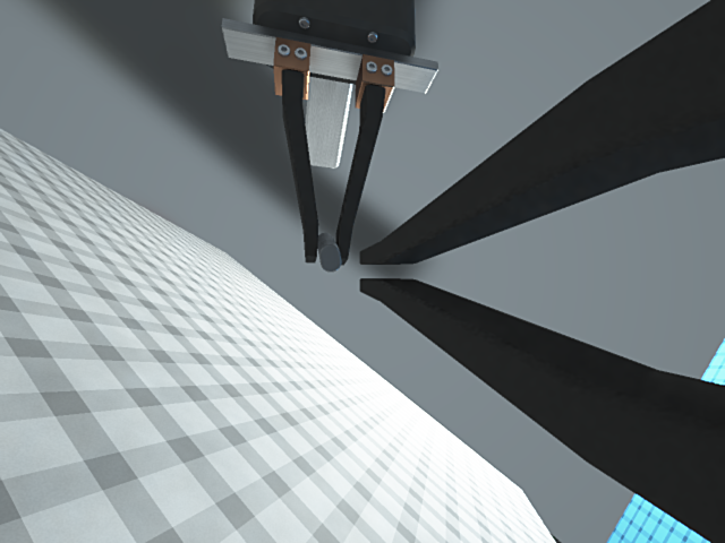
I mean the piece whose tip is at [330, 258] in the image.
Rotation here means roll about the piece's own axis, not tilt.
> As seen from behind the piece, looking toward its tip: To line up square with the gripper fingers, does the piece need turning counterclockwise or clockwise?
Counterclockwise

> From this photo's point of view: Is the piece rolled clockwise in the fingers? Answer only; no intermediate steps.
No
